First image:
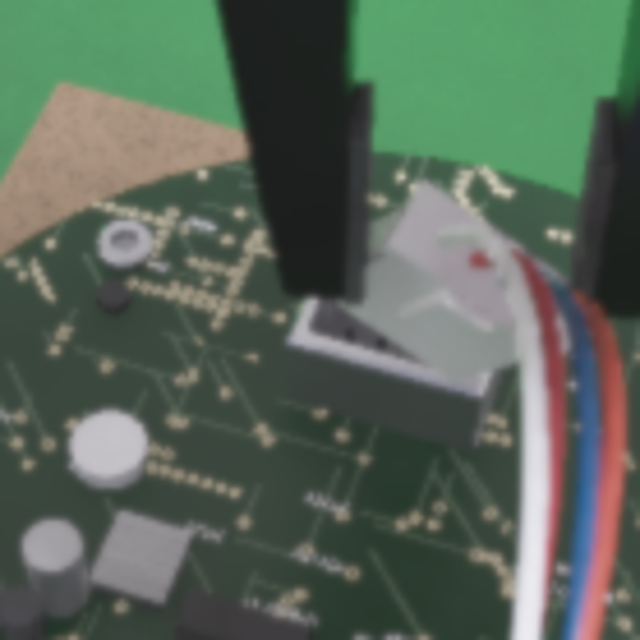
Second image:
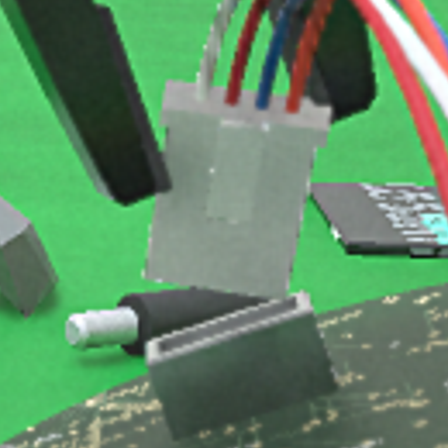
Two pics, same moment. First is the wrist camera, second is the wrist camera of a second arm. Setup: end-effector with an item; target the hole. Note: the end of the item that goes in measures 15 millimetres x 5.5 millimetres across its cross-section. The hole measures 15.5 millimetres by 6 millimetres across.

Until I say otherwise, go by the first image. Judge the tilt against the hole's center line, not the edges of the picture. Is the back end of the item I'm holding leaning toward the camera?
Yes.

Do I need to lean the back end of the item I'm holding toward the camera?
No.

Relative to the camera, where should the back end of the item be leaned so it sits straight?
Away from the camera

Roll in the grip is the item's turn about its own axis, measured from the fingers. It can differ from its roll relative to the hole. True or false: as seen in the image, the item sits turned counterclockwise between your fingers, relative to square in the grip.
False

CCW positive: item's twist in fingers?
-27°

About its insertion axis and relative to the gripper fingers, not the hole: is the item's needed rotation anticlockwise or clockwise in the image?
anticlockwise

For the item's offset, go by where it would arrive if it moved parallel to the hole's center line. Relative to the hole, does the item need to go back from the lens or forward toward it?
Back from the lens, 2 mm.

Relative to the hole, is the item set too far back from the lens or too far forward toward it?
Too far forward toward the lens, 2 mm.

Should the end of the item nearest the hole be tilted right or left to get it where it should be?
right

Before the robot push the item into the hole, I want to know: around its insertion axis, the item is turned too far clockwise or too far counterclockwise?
Too far clockwise

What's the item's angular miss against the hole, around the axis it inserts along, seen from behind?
7 degrees clockwise

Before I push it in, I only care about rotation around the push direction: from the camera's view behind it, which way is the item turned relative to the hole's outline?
Clockwise
